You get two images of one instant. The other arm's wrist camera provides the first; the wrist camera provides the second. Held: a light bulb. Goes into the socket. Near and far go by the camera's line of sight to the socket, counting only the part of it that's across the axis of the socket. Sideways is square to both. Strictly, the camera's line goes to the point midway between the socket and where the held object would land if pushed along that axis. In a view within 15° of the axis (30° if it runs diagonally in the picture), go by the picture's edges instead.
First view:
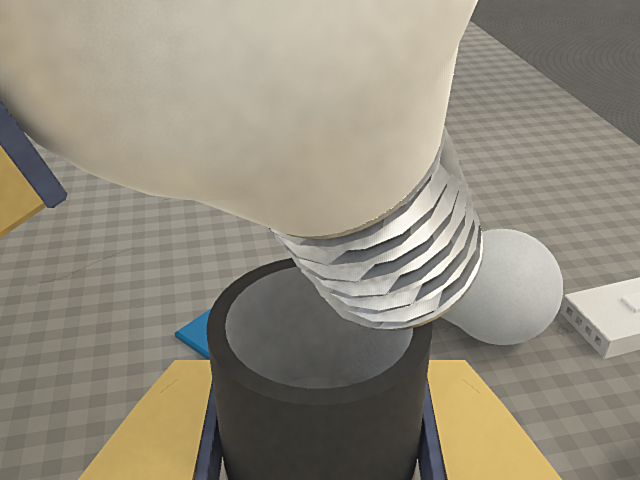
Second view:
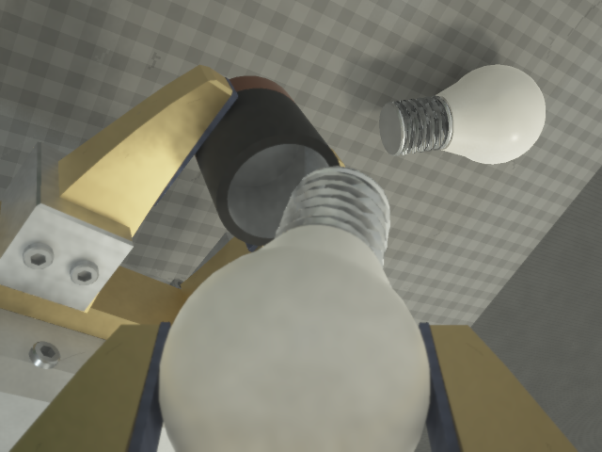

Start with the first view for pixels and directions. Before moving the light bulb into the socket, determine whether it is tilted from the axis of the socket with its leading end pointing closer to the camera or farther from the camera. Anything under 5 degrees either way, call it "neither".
Farther

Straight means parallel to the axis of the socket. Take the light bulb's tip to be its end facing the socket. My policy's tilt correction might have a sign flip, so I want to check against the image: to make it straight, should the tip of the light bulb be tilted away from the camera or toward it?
The tip should be tilted toward the camera.

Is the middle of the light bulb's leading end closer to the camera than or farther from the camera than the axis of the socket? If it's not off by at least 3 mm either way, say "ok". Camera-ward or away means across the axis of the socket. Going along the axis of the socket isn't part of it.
Farther

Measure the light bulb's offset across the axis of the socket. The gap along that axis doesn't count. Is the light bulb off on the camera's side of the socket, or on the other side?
the other side

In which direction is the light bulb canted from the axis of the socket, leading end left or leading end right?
Right

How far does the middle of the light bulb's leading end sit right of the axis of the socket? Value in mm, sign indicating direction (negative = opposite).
8

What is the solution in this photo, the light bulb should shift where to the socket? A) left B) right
A
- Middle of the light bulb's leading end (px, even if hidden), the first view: (401, 257)
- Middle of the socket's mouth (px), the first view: (319, 319)
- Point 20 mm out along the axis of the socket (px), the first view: (318, 127)
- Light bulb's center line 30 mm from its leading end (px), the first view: (261, 14)
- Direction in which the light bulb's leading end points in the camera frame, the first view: [0.39, 0.54, 0.75]
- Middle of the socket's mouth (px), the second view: (281, 193)
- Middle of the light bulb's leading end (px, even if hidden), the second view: (340, 208)
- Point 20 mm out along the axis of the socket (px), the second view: (324, 268)
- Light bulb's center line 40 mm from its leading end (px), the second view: (287, 403)
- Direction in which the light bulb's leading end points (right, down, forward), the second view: [0.20, -0.57, 0.79]
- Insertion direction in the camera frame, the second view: [-0.32, -0.56, 0.76]
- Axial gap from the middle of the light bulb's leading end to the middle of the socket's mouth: 4 mm
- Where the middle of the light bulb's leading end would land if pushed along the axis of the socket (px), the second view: (331, 194)
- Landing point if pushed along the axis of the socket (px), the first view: (398, 292)

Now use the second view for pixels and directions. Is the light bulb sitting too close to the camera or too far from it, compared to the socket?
Too far

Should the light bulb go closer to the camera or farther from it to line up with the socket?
Closer
